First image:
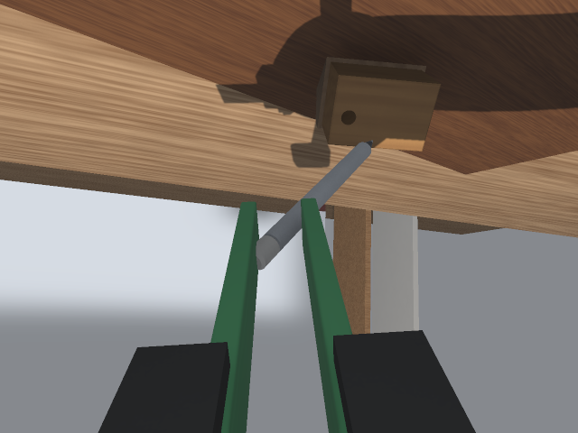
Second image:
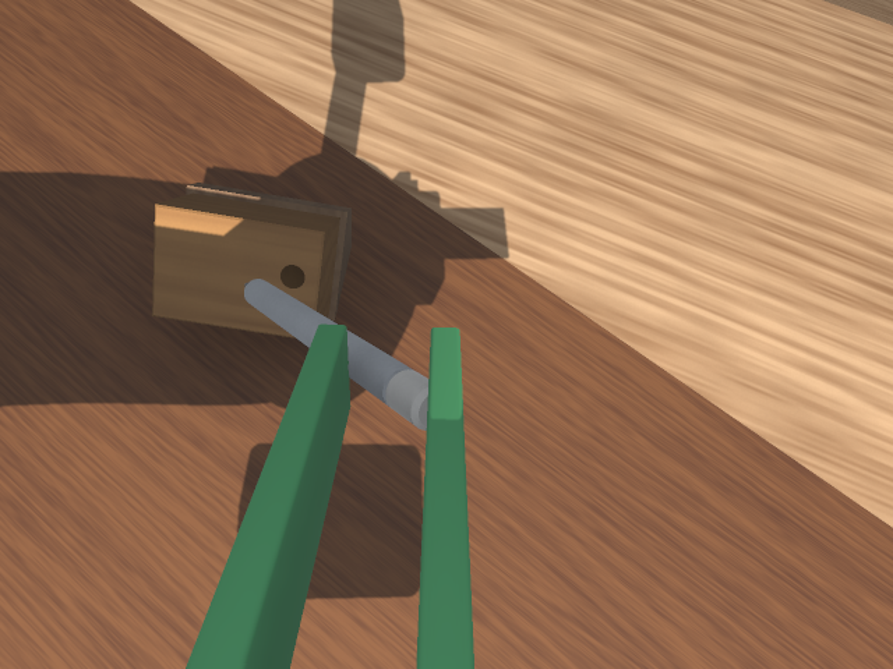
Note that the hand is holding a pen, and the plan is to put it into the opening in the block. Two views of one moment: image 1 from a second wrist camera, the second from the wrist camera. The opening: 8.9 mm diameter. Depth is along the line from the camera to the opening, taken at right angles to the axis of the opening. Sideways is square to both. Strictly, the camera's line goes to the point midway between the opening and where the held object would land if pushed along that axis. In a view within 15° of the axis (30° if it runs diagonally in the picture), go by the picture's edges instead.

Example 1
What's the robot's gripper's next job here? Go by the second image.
Swing the pen's tail end 32.5 degrees left, pivoting on its leading end. Shift the pen 8.3 mm right and 4.2 mm down in the image. Then push it straight in.
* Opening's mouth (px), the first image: (348, 117)
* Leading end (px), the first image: (372, 140)
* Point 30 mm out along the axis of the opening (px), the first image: (357, 135)
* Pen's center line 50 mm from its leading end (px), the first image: (332, 181)
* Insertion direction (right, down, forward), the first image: [-0.04, -0.52, 0.85]
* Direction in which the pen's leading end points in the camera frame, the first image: [0.50, -0.49, 0.71]
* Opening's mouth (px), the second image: (292, 276)
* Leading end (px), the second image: (245, 284)
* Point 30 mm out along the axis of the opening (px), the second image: (271, 298)
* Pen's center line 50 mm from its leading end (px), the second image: (302, 322)
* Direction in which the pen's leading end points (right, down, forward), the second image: [-0.54, -0.26, 0.80]
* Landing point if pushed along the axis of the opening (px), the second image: (268, 265)
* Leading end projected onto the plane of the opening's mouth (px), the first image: (362, 123)
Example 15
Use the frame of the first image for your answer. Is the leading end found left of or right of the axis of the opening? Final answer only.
Right
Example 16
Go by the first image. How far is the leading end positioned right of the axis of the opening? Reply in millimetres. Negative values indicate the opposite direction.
+5.4
